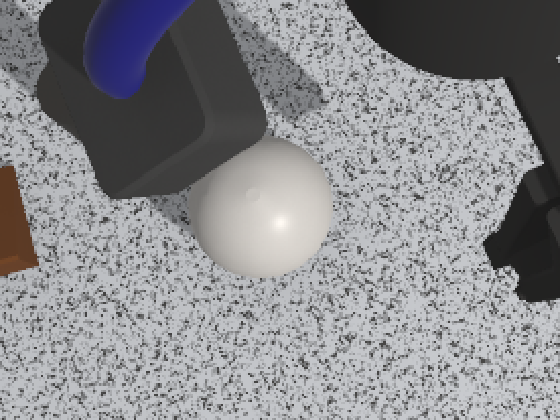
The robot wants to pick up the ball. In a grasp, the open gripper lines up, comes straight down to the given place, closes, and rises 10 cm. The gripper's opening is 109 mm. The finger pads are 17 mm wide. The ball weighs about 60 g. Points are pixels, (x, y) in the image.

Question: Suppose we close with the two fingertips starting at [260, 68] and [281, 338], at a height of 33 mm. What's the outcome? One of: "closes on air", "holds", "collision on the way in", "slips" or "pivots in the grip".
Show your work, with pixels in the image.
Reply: Way in: clear.
The fingers overlap it by 25 mm from their tips.
Width at the pads: 55 mm
Once gripped, the pads press on it about 10° from head-on.
Weight: about 60 g
Center of mass: [260, 206], 4 mm horizontally from the middle of where it's gripped
The pads can hold that.
Answer: holds
